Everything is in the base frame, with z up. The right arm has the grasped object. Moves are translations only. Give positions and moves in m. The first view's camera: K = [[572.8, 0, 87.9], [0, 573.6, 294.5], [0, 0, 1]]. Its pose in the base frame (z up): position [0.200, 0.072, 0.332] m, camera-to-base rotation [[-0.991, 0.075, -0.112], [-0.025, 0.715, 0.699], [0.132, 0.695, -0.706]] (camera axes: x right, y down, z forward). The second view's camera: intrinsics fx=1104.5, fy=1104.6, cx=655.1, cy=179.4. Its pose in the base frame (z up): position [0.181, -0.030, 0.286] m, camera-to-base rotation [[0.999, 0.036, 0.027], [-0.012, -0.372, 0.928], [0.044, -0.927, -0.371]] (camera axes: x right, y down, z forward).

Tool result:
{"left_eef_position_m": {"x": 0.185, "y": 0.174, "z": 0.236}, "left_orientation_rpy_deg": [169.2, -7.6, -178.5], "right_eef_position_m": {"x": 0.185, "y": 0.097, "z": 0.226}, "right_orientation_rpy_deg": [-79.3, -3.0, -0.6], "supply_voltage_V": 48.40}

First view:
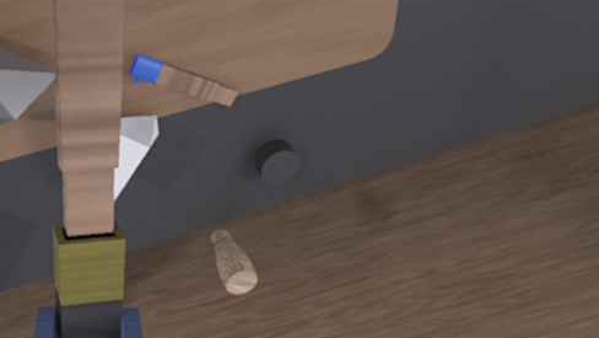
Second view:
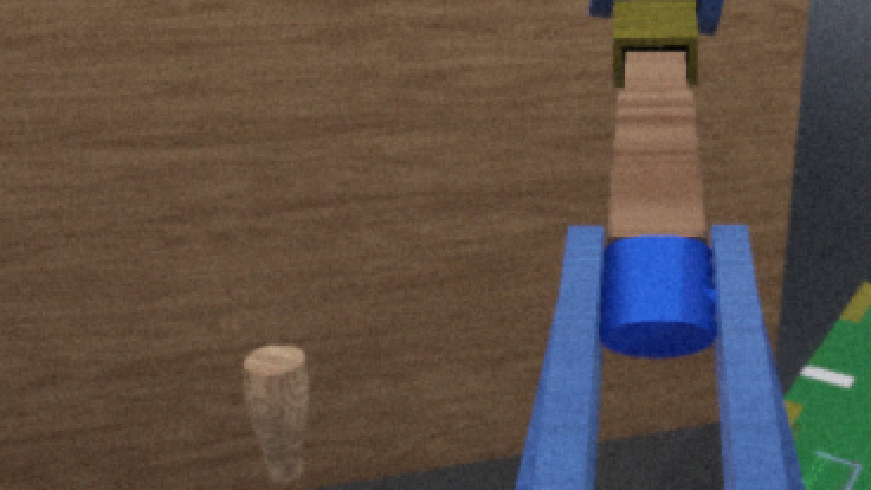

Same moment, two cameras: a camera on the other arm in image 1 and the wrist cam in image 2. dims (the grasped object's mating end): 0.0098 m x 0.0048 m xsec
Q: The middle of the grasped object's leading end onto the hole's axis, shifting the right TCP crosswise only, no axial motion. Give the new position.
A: {"x": 0.185, "y": 0.097, "z": 0.226}
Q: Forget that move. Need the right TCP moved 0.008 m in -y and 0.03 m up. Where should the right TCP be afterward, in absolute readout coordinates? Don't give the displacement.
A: {"x": 0.185, "y": 0.089, "z": 0.256}
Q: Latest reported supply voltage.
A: 48.40 V
